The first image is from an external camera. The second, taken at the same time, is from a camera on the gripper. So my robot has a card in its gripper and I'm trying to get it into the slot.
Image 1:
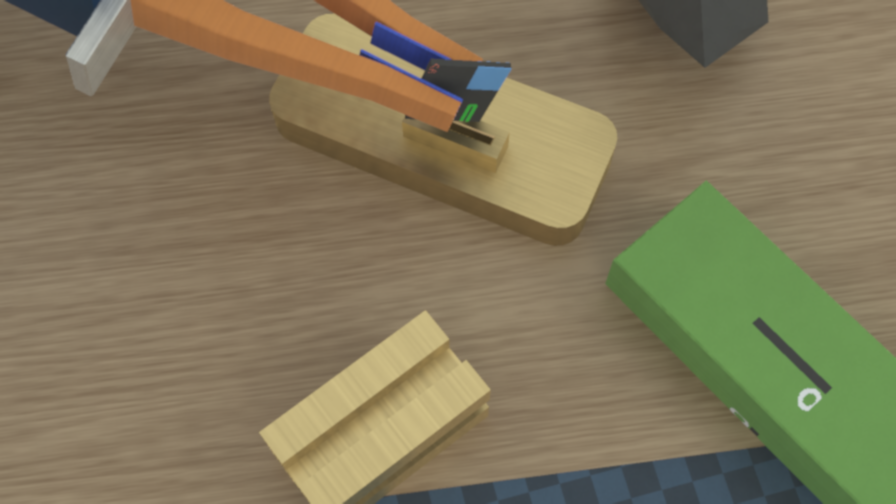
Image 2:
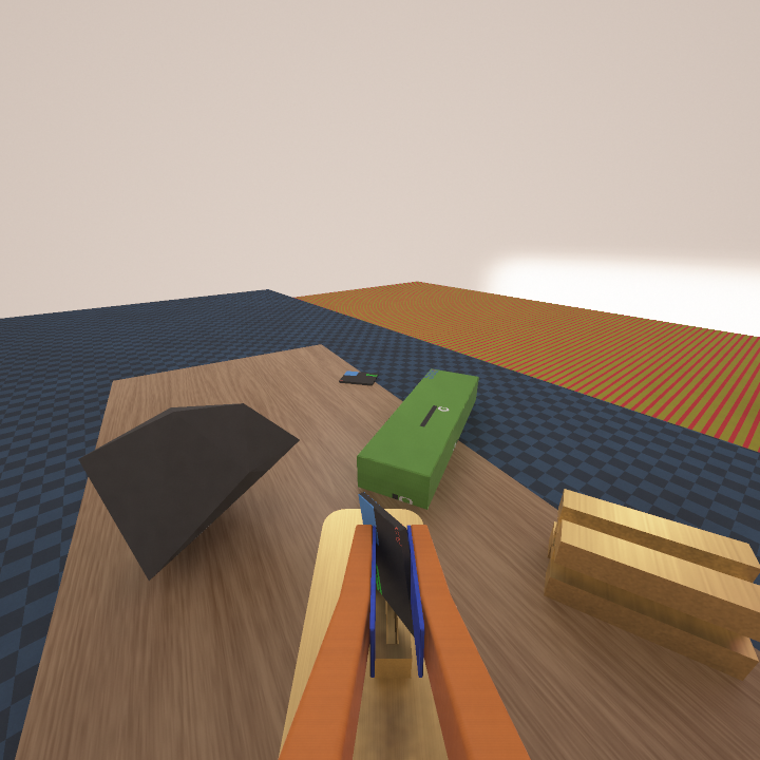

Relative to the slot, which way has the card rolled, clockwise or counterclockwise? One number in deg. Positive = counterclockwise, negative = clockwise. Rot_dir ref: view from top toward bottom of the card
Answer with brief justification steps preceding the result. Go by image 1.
Across its bottom, its midline runs from x=404, y=116 to x=479, y=119
Matched to the slot, that would run from x=407, y=99 to x=476, y=136
So it's rolled about 30° counterclockwise
Final answer: 30
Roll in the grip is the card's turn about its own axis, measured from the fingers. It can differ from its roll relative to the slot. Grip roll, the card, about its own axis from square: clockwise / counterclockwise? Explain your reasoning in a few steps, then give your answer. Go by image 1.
Across its bottom, its midline runs from x=404, y=116 to x=479, y=119
Square in the fingers, that would run from x=407, y=99 to x=476, y=135
So it's rolled about 29° counterclockwise
Final answer: Counterclockwise
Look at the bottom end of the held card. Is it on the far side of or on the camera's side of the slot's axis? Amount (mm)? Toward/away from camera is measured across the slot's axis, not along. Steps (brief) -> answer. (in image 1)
Image 1: bottom at x=442, y=117, slot at x=455, y=126
Image 2: bottom at x=393, y=605, slot at x=391, y=599
Let g be the gap along the axis, d the offset away from image 1's camera, and s the offset to the right in image 1
s ≈ -4.1 mm
In image 1 it looks 2.8 mm out along the axis: 0.47 g + 0.88 d + 0.01 s = 2.8
In image 2 it looks -1.6 mm out along the axis: 0.54 g - 0.39 d + 0.75 s = -1.6
Solving: g = 3.7 mm, d = 1.3 mm
Final answer: Far side, 1.3 mm
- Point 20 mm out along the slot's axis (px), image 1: x=455, y=94
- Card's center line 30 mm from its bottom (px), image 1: x=469, y=67
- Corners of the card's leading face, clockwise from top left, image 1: x=404, y=113, x=478, y=116, x=479, y=122, x=405, y=119
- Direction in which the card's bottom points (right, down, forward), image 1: [-0.27, 0.38, 0.88]
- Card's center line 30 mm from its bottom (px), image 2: x=380, y=515
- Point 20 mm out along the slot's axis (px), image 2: x=392, y=555
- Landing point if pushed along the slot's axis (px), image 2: x=393, y=613
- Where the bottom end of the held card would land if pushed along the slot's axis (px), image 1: x=442, y=123
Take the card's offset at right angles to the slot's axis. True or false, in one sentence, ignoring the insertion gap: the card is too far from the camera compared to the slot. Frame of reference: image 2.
False, it is not too far from the camera.
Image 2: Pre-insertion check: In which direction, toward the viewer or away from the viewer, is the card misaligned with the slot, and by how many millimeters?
Toward the viewer, 4.2 mm
